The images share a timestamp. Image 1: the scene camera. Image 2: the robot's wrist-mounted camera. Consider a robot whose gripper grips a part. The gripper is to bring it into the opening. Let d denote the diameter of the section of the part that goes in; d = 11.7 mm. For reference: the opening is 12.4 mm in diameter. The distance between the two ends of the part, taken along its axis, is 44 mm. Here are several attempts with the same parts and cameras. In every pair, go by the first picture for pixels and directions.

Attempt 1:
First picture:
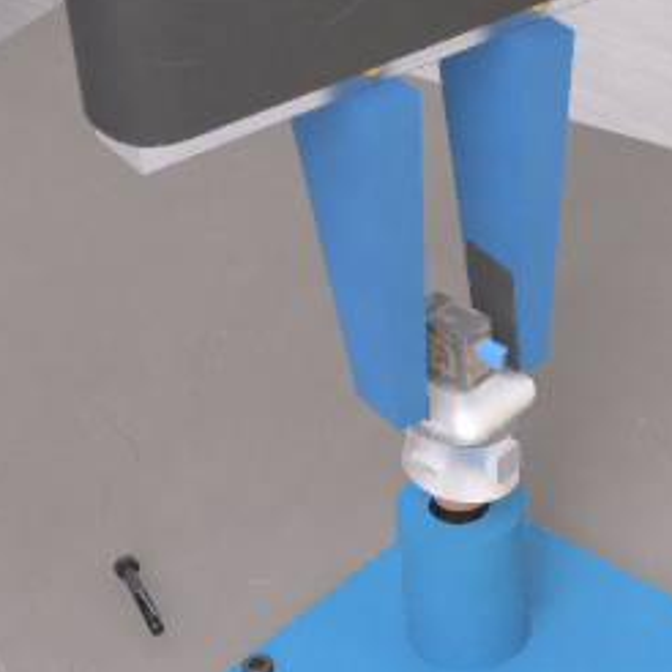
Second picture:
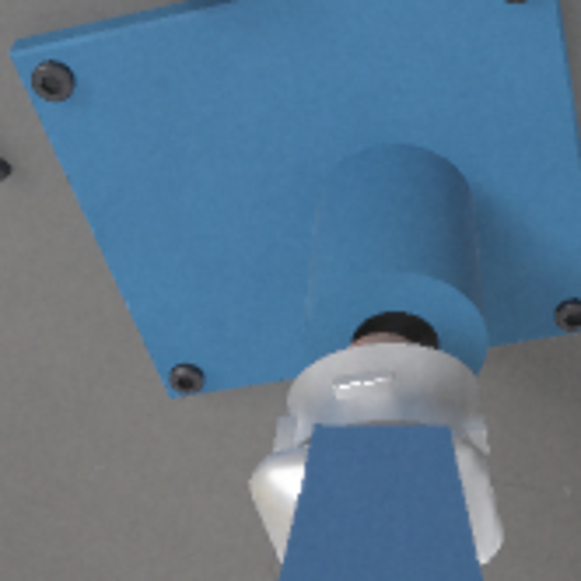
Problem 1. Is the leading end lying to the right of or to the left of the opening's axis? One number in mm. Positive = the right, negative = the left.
0.6
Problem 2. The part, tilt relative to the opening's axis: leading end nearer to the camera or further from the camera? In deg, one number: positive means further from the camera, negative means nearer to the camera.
1.2
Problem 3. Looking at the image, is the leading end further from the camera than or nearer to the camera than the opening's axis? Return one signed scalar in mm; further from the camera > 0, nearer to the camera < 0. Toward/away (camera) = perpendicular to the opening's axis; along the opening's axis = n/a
-1.4
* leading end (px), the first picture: (462, 491)
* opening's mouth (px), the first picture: (459, 503)
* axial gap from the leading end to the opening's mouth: 4.1 mm

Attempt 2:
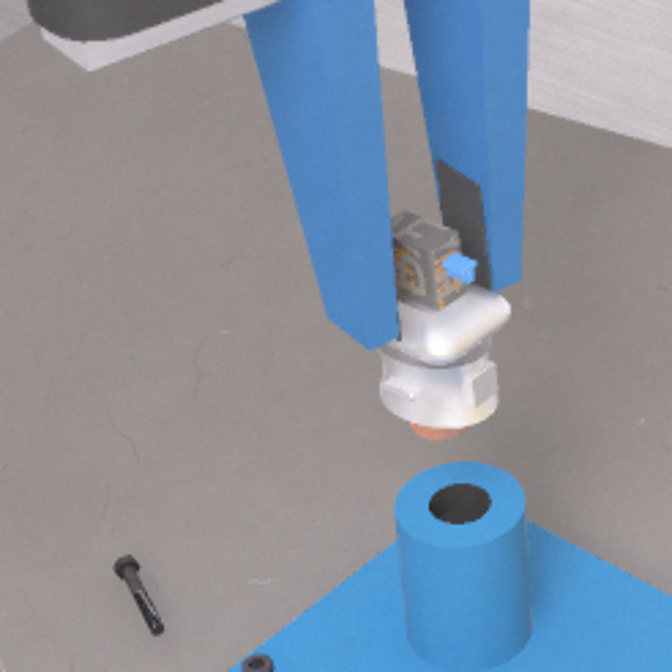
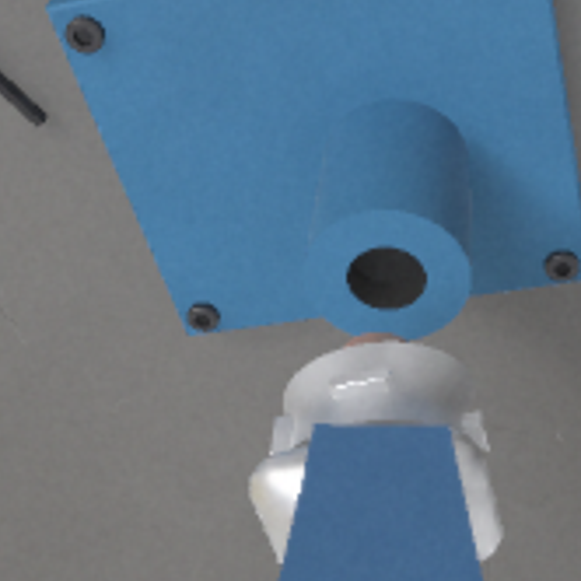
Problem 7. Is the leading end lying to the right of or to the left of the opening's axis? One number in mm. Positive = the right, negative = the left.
-2.2
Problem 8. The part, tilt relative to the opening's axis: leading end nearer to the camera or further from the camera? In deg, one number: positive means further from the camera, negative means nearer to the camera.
-2.2
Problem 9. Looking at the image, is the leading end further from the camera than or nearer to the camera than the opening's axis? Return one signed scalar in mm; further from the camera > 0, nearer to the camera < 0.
-1.4
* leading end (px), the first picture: (442, 423)
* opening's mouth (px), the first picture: (459, 503)
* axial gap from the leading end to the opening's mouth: 21.5 mm
